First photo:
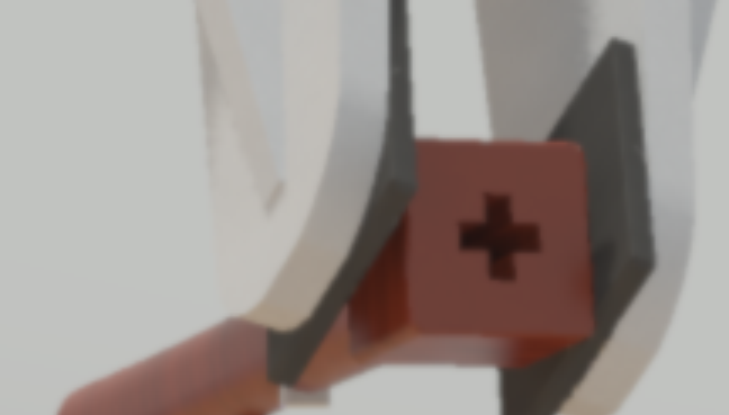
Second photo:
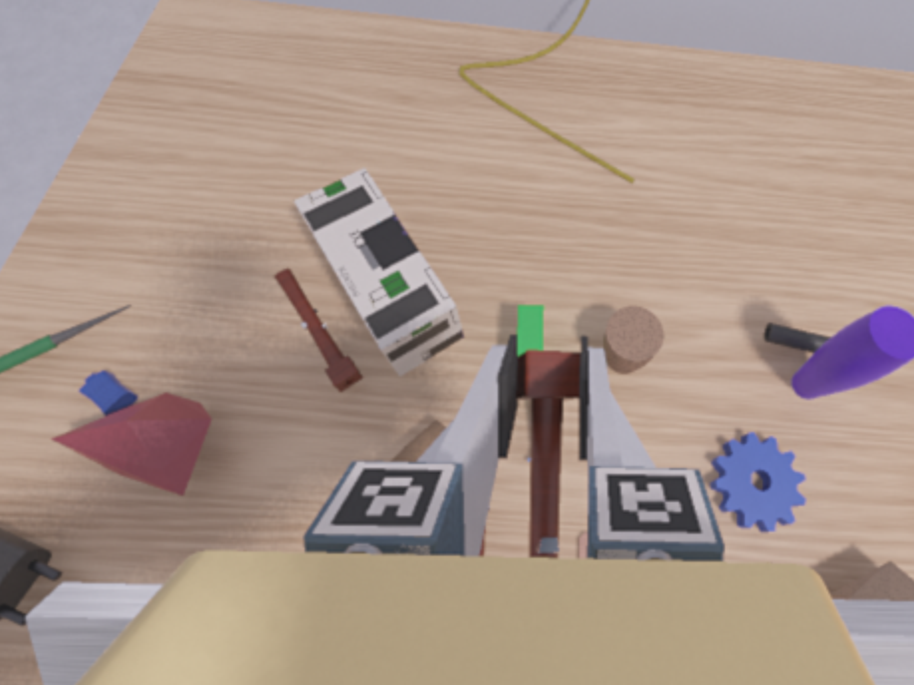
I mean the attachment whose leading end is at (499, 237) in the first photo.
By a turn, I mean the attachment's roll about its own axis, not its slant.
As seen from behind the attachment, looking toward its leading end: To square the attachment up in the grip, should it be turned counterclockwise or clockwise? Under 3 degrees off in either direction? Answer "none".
Counterclockwise

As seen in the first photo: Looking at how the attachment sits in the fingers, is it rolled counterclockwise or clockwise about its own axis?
Counterclockwise

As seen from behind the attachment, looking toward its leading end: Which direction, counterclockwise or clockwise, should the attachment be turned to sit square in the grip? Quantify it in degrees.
16 degrees counterclockwise
